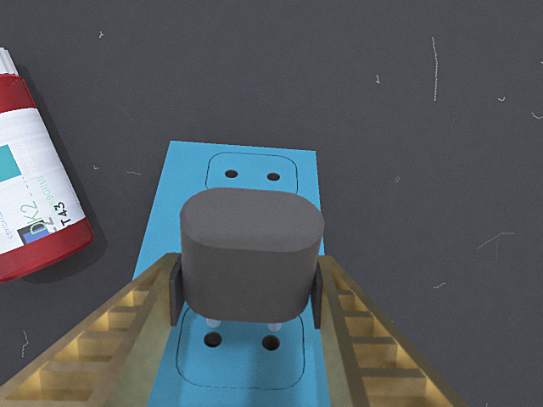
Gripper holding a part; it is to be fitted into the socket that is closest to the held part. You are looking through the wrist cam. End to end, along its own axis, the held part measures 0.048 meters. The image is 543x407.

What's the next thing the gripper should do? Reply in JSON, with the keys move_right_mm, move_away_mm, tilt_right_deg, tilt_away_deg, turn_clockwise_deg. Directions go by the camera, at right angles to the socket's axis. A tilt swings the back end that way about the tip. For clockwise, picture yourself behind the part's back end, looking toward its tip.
{"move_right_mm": -0.2, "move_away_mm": 0.0, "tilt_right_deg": 0, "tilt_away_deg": 0, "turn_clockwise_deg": 0}
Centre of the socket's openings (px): (242, 341)
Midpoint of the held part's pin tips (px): (244, 324)
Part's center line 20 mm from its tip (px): (247, 284)
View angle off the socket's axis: 33°
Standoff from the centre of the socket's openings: 9.4 mm
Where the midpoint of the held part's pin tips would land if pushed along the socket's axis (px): (242, 341)
